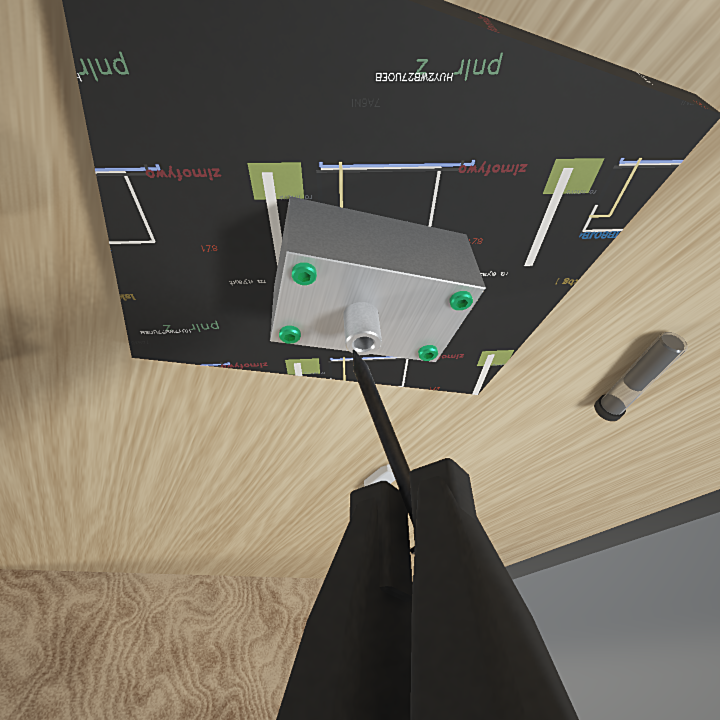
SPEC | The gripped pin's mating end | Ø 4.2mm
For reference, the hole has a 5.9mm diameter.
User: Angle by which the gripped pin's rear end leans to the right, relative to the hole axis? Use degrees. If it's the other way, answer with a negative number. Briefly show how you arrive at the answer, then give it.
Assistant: Leading end at [353, 350]
30 mm back along its center line: [391, 446]
If it were straight, that would be at [361, 447]
The difference has a component of 30.6 px to the right
At about 4.13 px/mm, that's 30.6 / 4.13 = 7.4 mm
Its rear end leans asin(7.4 / 30) = 14° that way, so its leading end points to the left
=> +14

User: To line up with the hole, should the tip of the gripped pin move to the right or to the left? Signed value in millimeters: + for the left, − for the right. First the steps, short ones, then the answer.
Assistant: Leading end at [353, 350], hole at [363, 344]
Gap along the axis ≈ 2.4 mm
Pushed straight in, it lands at [353, 343]
Its miss has a component of 10.6 px to the left
Scale that way ≈ 3.51 px/mm
Offset = 10.6 / 3.51 = 3.0 mm
=> -3.0

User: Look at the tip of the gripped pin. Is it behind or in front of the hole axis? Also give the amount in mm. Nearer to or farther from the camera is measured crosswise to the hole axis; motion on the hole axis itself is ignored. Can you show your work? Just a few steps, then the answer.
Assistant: Leading end at [353, 350], hole at [363, 344]
Gap along the axis ≈ 2.4 mm
Pushed straight in, it lands at [353, 343]
Its miss has a component of 1.9 px toward the viewer
Scale that way ≈ 2.26 px/mm
Offset = 1.9 / 2.26 = 0.8 mm
=> In front, 0.8 mm

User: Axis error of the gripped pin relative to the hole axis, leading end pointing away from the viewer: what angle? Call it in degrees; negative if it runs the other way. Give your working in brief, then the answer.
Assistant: If it were straight, the gripped pin would be seen about 51° from end-on
It's seen about 58° from end-on
Its rear end leans 58 - 51 = 7° away from the viewer, so its leading end points toward the viewer
=> -7
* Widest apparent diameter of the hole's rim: 21 px
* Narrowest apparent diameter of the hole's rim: 13 px
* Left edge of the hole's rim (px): [353, 345]
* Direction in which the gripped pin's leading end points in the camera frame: [-0.32, -0.80, 0.50]
